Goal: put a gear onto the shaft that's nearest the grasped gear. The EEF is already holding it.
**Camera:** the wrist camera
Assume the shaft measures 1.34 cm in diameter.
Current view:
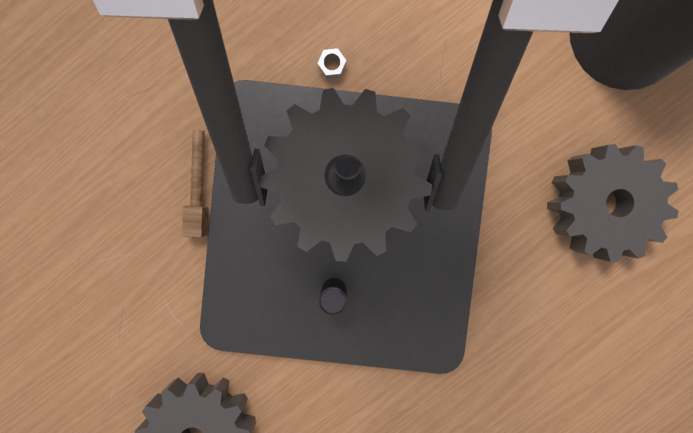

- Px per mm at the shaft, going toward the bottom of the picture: 2.2
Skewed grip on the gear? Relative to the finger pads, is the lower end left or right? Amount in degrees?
3° right
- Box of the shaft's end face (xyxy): [335, 153, 359, 177]
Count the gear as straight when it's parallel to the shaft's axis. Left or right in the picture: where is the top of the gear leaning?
Left
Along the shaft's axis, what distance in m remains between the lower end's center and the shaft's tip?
Can't tell exactly from nearly end-on: roughly 0.0240 to 0.0440 m. A side view would help.
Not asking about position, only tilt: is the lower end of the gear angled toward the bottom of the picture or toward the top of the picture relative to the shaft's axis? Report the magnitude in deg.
1° up
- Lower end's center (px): [347, 176]
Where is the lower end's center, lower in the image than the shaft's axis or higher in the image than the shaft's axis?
Lower
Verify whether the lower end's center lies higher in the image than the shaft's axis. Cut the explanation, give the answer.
No
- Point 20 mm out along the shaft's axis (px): [347, 161]
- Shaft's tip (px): [347, 165]
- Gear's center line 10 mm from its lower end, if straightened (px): [347, 175]
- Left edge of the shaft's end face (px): [335, 165]
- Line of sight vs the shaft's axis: 5°
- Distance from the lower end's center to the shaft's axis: 0.0072 m
